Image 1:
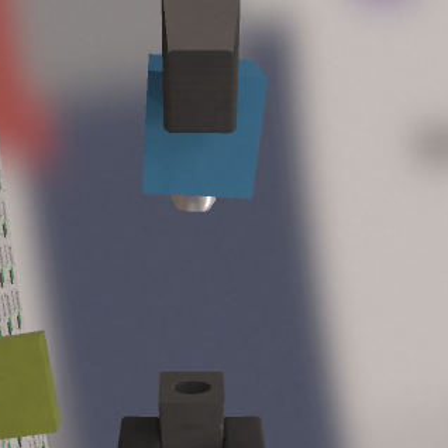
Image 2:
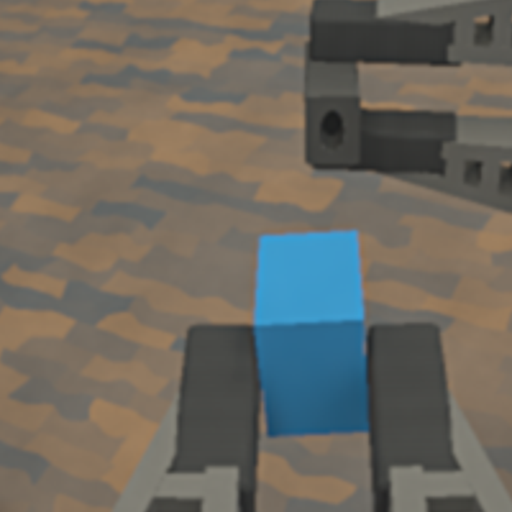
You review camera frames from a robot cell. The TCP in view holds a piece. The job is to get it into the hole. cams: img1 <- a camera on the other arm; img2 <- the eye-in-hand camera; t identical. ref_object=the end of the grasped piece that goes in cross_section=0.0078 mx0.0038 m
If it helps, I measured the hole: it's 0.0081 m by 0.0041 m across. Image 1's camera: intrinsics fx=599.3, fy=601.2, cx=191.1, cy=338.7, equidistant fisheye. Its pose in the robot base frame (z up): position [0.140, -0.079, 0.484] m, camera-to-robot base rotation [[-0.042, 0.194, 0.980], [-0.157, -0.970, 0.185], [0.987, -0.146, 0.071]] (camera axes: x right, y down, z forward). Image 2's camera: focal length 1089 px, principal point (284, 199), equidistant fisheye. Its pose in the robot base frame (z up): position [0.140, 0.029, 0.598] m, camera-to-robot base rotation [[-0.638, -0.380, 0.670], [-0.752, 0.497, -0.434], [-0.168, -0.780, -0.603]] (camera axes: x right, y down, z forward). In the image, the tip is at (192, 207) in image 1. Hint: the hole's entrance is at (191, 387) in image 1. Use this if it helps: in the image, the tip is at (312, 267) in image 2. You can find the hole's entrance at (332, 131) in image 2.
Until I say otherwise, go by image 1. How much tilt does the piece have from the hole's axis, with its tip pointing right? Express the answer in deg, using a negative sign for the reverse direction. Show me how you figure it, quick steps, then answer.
Tip at (192, 207)
10 mm back along its center line: (197, 155)
If it were straight, that would be at (192, 155)
The difference has a component of 4.5 px right
At about 5.92 px/mm, that's 4.5 / 5.92 = 0.8 mm
Its rear end leans asin(0.8 / 10) = 5° that way, so its tip points left
So: -5
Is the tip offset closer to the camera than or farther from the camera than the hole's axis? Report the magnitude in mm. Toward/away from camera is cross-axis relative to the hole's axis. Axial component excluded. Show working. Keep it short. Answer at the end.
Image 1: tip at (192, 207), hole at (191, 387)
Image 2: tip at (312, 267), hole at (332, 131)
Let g be the gap along the axis, d the offset away from image 1's camera, and s the offset to the right in image 1
s ≈ 0.2 mm
In image 1 it looks 31.3 mm out along the axis: 0.74 g + 0.68 d = 31.3
In image 2 it looks -3.6 mm across the axis (right is positive): -1.0 d + 0.04 s = -3.6
Solving: g = 39.0 mm, d = 3.6 mm
So: farther, 3.6 mm
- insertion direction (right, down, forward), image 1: [0.00, 0.79, 0.62]
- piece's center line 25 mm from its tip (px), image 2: (313, 377)
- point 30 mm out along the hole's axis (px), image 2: (336, 231)
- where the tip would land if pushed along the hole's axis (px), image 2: (311, 130)
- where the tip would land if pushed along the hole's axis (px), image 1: (192, 375)
